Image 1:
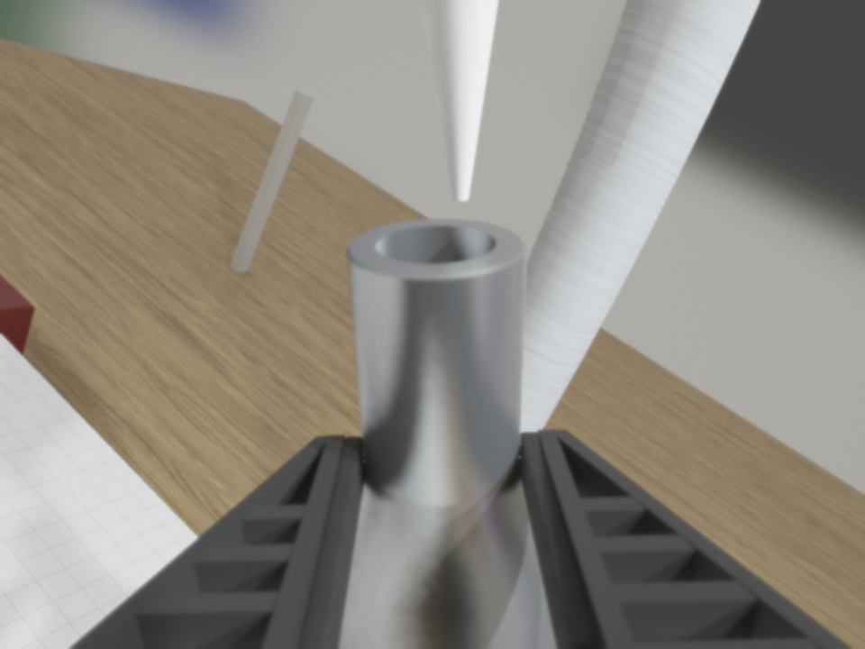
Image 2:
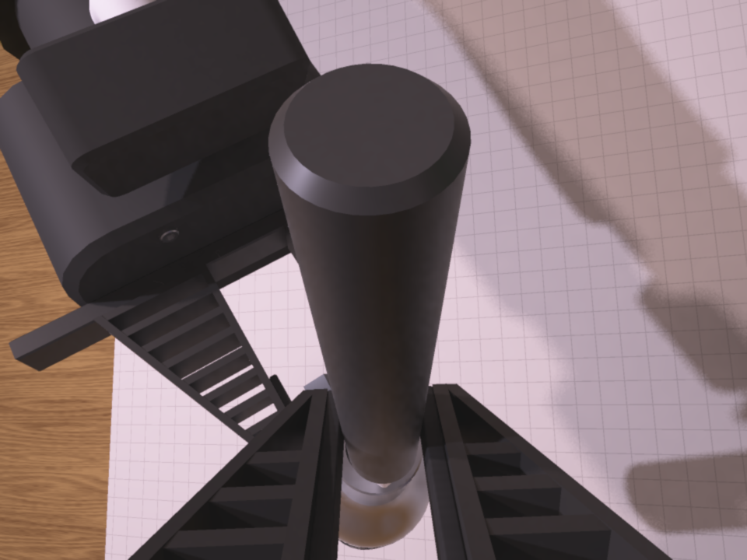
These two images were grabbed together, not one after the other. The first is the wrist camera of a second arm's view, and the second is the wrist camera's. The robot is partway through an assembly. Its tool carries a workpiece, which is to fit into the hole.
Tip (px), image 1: (460, 198)
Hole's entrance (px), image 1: (436, 243)
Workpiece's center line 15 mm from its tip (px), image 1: (459, 65)
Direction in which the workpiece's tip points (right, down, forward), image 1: [0.02, 0.86, 0.51]
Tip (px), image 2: (384, 482)
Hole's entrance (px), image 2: (376, 445)
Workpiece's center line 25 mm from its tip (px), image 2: (382, 453)
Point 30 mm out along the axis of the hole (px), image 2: (382, 414)
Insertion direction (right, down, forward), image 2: [-0.03, 0.44, 0.90]
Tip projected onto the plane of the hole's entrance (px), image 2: (383, 484)
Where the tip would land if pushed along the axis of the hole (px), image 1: (460, 223)
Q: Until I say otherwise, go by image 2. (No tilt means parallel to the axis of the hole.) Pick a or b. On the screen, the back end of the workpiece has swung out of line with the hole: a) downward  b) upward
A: b
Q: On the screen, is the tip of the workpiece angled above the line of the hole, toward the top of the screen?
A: No
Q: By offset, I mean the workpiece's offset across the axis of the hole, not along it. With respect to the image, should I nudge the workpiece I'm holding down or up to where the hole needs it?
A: up
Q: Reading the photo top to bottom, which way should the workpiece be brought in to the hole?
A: Toward the top
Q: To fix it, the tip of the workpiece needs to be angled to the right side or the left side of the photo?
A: It needs to be angled to the left side.
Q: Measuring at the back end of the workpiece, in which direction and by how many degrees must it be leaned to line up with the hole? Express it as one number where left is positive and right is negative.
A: -3°
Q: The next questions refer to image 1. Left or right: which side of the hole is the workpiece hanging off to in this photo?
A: right
